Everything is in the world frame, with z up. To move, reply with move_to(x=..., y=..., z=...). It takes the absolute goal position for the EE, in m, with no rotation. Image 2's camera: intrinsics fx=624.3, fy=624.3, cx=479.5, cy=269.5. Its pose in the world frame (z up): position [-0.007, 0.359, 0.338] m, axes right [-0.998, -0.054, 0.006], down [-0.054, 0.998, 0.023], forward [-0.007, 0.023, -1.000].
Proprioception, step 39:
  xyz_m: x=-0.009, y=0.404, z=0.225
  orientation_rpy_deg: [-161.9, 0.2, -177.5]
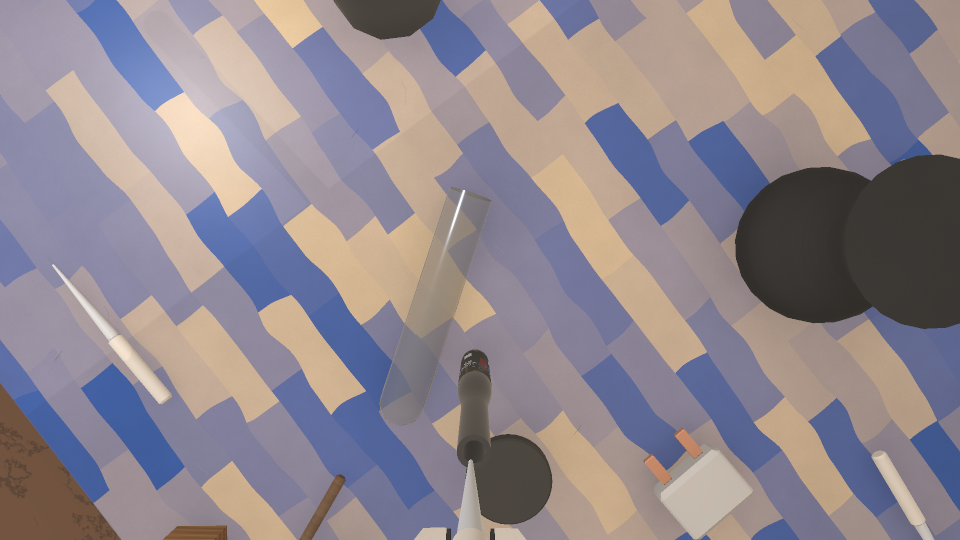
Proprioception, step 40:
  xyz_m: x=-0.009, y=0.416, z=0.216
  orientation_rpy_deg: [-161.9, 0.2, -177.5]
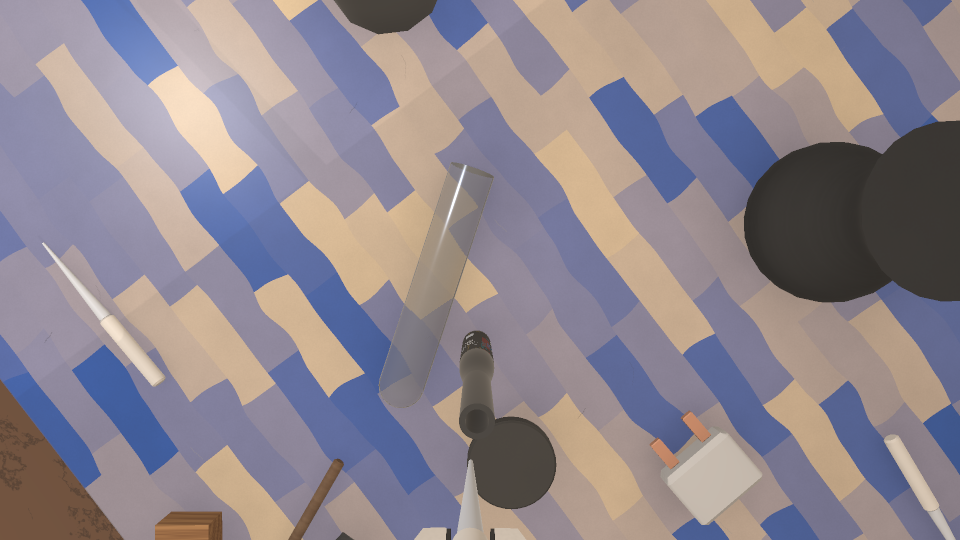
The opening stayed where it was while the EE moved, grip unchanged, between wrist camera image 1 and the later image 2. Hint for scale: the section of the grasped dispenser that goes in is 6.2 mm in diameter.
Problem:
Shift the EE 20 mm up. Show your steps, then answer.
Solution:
Now at x=-0.009, y=0.416, z=0.216
Move by x=0.000, y=0.000, z=0.020
x: -0.009 + 0.000 = -0.009
y: 0.416 + 0.000 = 0.416
z: 0.216 + 0.020 = 0.236
So: move_to(x=-0.009, y=0.416, z=0.236)
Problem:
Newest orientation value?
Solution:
[-161.9, 0.2, -177.5]
